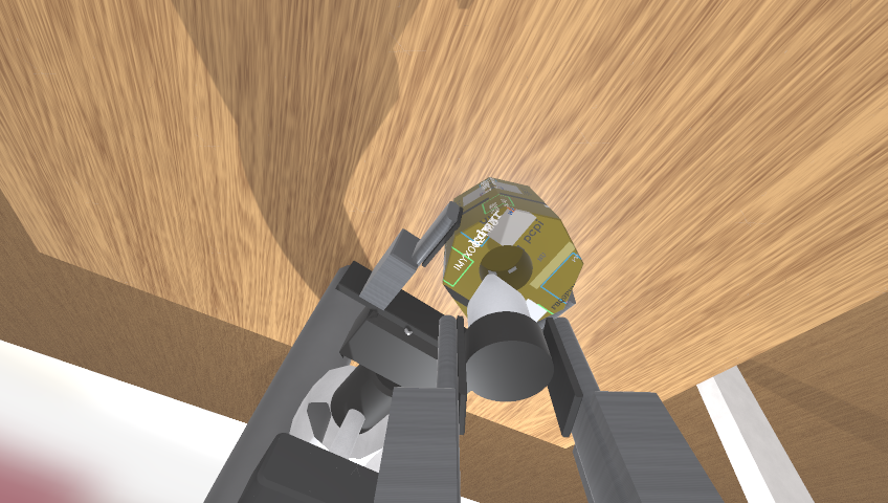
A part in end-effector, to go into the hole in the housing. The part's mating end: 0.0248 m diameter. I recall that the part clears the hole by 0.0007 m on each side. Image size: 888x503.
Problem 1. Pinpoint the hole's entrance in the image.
(505, 269)

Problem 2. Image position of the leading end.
(491, 279)

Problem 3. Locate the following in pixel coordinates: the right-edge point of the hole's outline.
(532, 262)

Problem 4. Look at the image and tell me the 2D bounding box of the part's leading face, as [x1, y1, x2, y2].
[484, 273, 497, 284]

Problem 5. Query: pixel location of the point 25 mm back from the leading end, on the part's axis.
(497, 314)

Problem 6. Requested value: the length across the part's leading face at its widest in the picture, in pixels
13 px

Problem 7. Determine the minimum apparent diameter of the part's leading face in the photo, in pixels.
11 px

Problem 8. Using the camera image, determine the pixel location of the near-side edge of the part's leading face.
(489, 273)

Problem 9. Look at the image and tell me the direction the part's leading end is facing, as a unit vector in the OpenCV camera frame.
[0.02, -0.50, 0.87]

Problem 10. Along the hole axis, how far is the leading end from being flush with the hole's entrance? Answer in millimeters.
6.0 mm

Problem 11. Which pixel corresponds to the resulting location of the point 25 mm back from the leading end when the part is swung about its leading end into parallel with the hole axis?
(497, 308)

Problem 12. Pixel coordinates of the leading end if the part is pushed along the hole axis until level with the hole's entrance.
(489, 273)

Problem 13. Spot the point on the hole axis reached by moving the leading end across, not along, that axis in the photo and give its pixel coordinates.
(507, 275)

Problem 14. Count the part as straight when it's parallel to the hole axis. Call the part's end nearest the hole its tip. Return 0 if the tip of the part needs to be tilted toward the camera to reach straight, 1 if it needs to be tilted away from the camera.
1
